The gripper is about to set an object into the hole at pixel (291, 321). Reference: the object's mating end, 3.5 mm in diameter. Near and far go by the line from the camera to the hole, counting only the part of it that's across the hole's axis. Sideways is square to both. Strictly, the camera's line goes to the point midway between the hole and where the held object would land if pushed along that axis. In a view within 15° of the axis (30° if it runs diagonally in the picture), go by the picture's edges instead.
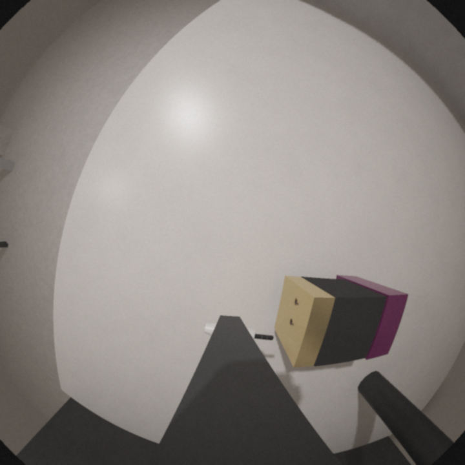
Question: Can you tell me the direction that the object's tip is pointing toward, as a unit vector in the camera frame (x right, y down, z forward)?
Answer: [0.98, 0.21, 0.02]
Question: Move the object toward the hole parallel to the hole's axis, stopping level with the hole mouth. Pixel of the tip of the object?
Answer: (305, 338)
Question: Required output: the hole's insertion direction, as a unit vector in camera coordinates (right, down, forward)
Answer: [0.99, 0.13, 0.01]
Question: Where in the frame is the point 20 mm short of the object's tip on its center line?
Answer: (243, 334)
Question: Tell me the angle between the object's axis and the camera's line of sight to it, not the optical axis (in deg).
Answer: 70
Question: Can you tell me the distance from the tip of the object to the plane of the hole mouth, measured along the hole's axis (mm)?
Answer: 23.4
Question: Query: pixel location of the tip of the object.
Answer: (273, 337)
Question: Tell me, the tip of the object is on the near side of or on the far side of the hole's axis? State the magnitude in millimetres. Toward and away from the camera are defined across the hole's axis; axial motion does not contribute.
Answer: Unclear from this view: somewhere between 35.0 mm to the near side and 25.0 mm to the near side. I'd look again from closer, or from another side.
